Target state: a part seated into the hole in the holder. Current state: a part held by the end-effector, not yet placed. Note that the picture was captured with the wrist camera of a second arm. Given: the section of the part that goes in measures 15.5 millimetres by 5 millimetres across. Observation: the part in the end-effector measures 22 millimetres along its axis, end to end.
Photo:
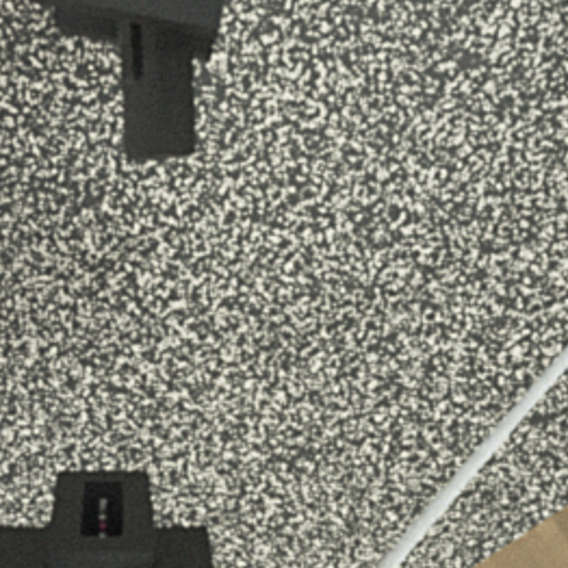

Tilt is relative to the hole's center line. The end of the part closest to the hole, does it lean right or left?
It leans right.
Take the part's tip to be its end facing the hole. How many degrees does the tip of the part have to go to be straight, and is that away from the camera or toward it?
3°, away from the camera
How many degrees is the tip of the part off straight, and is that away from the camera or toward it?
3°, toward the camera
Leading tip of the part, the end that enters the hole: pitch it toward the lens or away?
Away
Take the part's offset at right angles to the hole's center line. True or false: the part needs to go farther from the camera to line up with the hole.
False
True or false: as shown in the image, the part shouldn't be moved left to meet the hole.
False
